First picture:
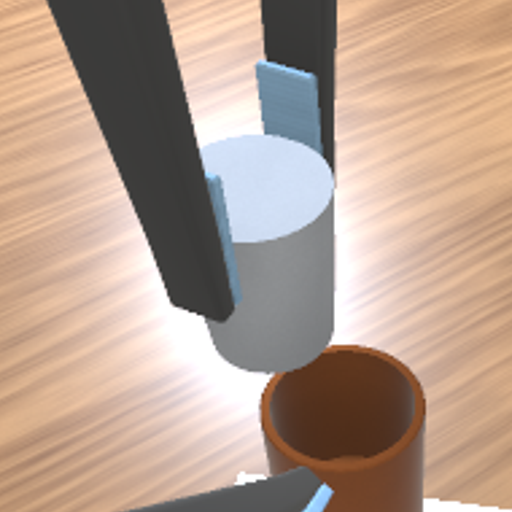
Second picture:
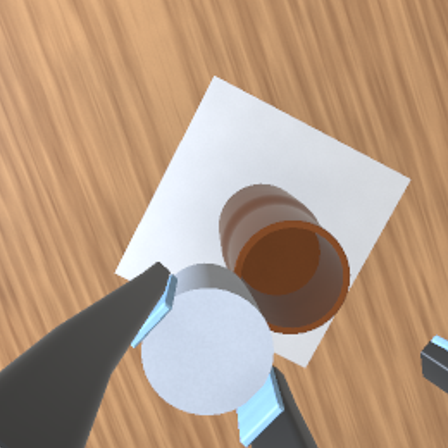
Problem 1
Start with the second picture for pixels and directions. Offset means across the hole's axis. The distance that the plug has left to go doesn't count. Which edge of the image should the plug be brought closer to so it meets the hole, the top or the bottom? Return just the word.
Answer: top
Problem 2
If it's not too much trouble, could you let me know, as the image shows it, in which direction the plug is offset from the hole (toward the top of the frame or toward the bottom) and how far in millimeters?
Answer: Toward the bottom of the frame, 8.9 mm
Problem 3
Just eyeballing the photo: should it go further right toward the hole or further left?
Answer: It should go further right.
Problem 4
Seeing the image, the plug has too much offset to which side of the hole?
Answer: The left
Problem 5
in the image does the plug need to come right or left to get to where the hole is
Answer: right
